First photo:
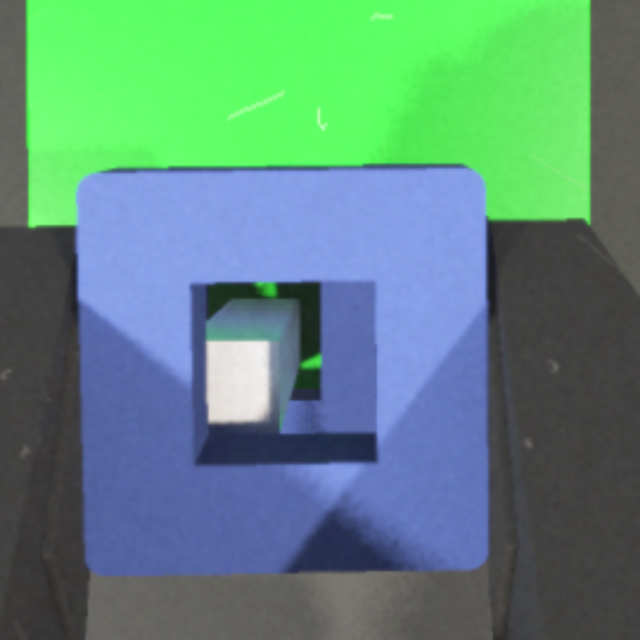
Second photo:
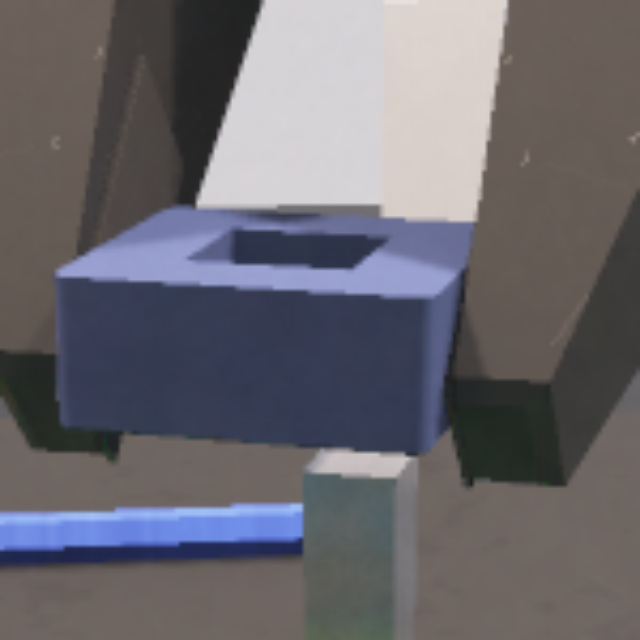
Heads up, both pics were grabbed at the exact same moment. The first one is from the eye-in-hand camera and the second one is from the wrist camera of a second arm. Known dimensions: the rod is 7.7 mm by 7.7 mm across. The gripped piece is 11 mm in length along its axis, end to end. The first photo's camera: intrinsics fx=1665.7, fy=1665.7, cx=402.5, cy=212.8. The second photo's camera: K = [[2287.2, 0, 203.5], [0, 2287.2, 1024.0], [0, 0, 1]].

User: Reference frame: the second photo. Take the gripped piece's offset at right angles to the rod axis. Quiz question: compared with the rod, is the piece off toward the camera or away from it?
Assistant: Toward it
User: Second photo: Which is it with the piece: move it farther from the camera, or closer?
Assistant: Move it farther from the camera, 2.2 mm.
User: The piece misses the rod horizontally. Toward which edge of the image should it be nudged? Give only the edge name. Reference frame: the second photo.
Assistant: right
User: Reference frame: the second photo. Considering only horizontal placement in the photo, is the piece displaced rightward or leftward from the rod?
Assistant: It's displaced leftward.
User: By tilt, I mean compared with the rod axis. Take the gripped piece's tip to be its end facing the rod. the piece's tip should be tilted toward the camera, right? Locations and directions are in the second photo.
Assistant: no
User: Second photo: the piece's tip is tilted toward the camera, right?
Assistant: yes
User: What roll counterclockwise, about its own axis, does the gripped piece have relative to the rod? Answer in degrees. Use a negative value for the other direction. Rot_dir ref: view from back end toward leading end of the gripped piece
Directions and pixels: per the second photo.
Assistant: 1
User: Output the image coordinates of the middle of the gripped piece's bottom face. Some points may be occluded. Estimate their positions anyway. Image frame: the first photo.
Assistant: (291, 350)
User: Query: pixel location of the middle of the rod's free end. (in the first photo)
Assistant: (231, 388)
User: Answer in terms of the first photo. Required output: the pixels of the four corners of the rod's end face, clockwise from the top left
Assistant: (184, 341), (278, 341), (279, 435), (184, 436)
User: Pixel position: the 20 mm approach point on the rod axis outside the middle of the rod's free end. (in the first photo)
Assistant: (211, 422)
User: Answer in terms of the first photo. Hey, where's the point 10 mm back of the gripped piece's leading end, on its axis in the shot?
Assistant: (285, 370)
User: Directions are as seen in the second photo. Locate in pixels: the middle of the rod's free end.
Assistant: (361, 459)
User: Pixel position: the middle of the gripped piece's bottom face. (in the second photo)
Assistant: (287, 396)
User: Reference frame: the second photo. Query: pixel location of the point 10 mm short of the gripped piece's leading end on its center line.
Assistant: (289, 265)
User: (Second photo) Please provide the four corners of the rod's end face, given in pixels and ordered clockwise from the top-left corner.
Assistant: (327, 442), (417, 448), (395, 478), (302, 471)
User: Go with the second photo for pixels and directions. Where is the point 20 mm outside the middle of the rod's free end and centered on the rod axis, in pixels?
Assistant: (362, 205)
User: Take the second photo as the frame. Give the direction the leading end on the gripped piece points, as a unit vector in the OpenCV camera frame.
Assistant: [0.01, 0.87, 0.49]
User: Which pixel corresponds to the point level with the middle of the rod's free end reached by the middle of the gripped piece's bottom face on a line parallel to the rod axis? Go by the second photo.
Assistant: (288, 470)
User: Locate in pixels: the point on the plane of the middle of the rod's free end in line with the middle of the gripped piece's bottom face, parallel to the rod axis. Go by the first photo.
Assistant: (293, 343)
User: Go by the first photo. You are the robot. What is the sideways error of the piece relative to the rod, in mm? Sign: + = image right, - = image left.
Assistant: +5.0 mm
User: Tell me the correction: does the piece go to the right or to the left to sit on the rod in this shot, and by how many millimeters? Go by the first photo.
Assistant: To the left, 5.0 millimeters
